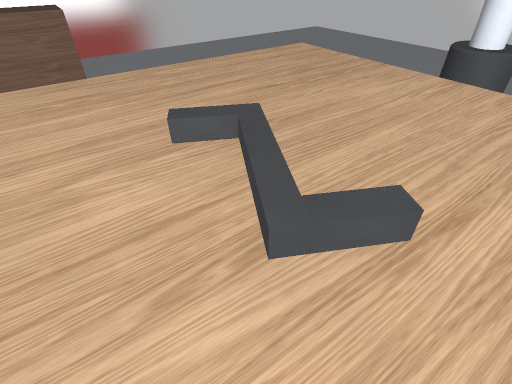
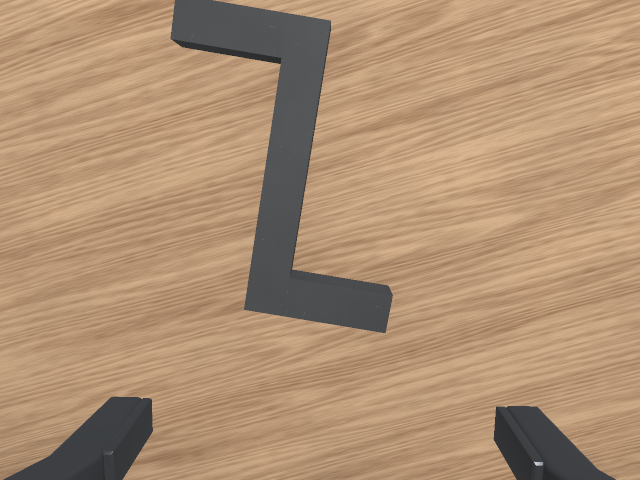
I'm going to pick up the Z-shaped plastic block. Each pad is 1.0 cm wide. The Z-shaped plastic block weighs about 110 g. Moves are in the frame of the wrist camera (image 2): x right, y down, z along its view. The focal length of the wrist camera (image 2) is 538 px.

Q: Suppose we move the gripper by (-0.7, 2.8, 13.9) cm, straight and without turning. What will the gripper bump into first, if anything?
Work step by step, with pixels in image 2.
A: Path of the gripper's tip: (322, 418) to (308, 384)
Height above the table: 16.6 cm to 3.3 cm
Nothing is in the way.
Answer: Nothing
